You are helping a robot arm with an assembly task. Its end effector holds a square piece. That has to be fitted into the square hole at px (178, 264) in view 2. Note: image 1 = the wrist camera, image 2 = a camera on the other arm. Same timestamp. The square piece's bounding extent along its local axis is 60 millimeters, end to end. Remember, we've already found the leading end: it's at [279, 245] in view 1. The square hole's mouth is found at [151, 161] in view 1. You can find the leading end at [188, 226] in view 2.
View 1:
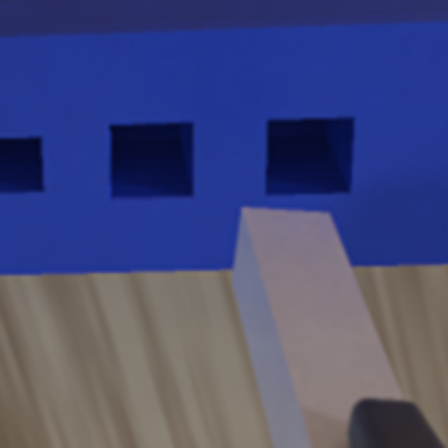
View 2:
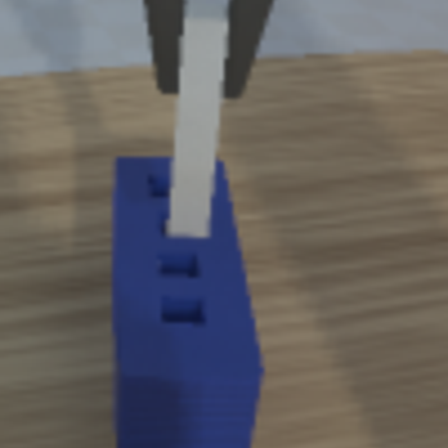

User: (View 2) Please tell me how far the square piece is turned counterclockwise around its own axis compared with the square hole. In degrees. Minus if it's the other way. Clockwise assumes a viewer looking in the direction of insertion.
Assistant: -6
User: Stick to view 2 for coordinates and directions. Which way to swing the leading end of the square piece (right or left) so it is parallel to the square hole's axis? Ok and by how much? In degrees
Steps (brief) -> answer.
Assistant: Leading end at [188, 226]
50 mm back along its center line: [203, 49]
If it were straight, that would be at [203, 49]
The difference has a component of 0.0 px right
At about 4.27 px/mm, that's 0.0 / 4.27 = 0.0 mm
Its tail end leans asin(0.0 / 50) = 0° that way
Answer: 0°
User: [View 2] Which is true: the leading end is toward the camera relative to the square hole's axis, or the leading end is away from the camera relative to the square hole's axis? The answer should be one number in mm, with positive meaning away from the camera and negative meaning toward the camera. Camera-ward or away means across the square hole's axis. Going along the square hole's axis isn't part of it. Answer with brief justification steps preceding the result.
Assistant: View 2: leading end at [188, 226], square hole at [178, 264]
View 1: leading end at [279, 245], square hole at [151, 161]
Let g be the gap along the axis, d the offset away from view 2's camera, and s the offset to the right in view 2
s ≈ 1.8 mm
In view 2 it looks 10.0 mm out along the axis: 0.81 g + 0.58 d = 10.0
In view 1 it looks 12.9 mm across the axis (right is positive): -0.96 d + 0.26 s = 12.9
Solving: g = 21.6 mm, d = -13.0 mm
Answer: -13.0
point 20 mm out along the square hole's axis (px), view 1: [166, 243]
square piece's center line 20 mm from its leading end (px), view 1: [313, 350]
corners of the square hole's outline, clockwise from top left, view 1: [109, 125], [193, 122], [193, 196], [110, 199]
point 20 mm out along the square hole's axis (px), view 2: [183, 204]
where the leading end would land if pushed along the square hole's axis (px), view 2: [182, 292]
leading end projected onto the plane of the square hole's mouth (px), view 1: [250, 156]
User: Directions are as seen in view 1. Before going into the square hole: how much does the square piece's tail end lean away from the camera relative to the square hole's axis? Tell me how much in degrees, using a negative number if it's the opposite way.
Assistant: 0
